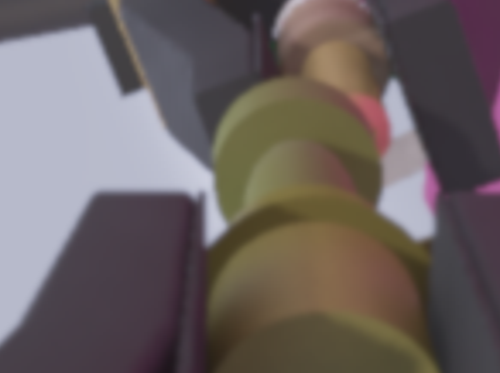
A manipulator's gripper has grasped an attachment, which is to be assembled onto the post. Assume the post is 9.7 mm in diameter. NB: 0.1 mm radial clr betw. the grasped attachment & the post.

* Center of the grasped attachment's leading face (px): (295, 155)
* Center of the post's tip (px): (352, 138)
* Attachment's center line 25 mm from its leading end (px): (303, 225)
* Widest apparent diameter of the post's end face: 48 px
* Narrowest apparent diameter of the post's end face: 46 px
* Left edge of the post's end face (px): (329, 142)
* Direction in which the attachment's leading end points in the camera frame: [0.00, -0.33, 0.95]
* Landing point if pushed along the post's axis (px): (293, 139)
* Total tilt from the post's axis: 0 deg
